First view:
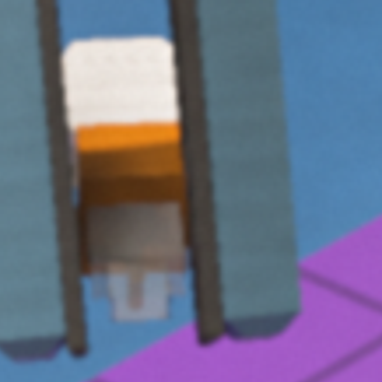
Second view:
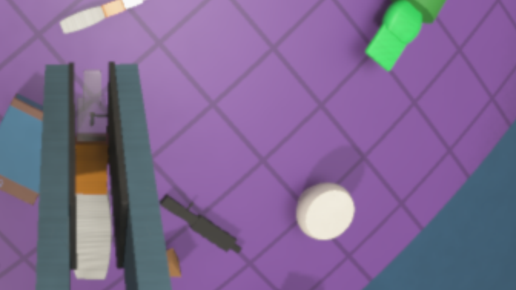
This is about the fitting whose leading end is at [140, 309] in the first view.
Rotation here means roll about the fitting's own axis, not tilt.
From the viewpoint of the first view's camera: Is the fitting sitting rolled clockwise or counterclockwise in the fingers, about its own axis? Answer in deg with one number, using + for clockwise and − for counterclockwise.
4
